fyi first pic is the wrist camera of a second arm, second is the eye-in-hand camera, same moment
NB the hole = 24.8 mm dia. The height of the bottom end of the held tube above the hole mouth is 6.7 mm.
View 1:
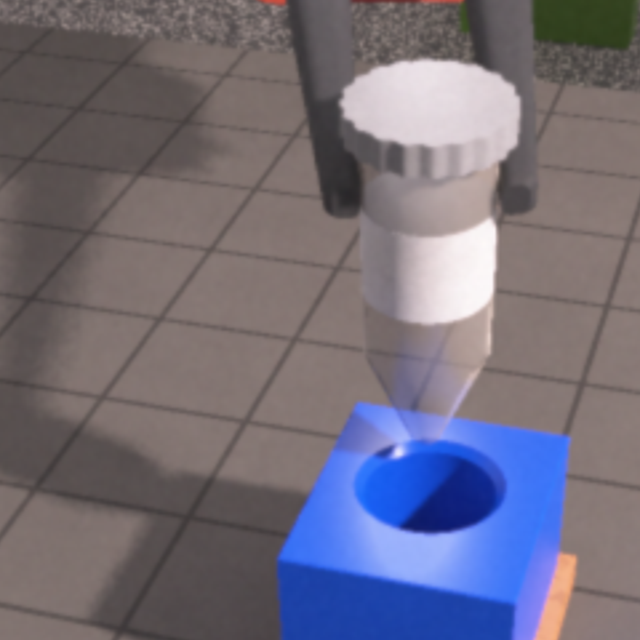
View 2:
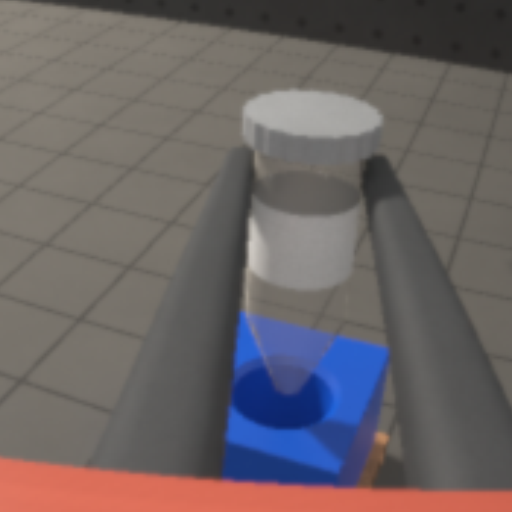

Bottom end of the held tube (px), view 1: (425, 434)
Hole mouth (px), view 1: (430, 484)
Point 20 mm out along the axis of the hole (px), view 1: (432, 395)
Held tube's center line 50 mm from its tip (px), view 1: (428, 196)
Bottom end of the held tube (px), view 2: (287, 386)
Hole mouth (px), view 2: (283, 390)
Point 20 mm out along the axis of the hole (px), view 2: (289, 323)
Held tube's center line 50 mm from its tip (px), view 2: (307, 189)
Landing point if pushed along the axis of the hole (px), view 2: (285, 408)
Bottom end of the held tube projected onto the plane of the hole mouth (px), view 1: (424, 463)
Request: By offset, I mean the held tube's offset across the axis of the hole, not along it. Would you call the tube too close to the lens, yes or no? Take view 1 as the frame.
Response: No
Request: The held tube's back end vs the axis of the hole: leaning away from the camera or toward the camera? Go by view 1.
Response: Toward
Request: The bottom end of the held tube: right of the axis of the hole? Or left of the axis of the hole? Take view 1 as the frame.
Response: Left
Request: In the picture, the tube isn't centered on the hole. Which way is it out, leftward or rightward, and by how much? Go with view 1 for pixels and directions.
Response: Leftward, 1.1 mm
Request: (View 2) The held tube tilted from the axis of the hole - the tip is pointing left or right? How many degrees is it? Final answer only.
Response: 0 degrees
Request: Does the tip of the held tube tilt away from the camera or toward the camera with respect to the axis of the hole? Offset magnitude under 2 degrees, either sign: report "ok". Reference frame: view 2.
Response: Toward
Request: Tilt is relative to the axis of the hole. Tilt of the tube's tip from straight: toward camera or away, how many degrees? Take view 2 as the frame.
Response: Toward, 3°
